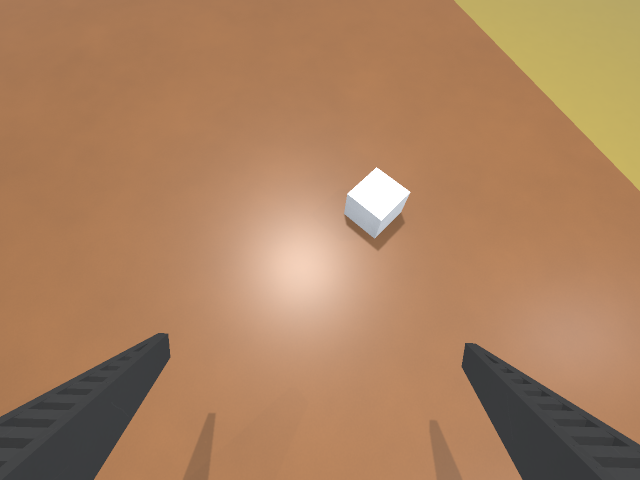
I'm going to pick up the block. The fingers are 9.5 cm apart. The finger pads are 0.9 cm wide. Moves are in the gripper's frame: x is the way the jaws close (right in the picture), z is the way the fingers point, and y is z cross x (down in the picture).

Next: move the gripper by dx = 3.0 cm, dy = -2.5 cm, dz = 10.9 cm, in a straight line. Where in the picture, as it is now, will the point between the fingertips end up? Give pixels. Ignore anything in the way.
(368, 216)

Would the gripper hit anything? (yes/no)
yes

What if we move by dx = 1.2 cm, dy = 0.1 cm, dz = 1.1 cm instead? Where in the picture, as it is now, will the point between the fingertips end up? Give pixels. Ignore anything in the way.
(350, 336)

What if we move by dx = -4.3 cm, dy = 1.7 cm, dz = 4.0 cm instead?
(223, 330)
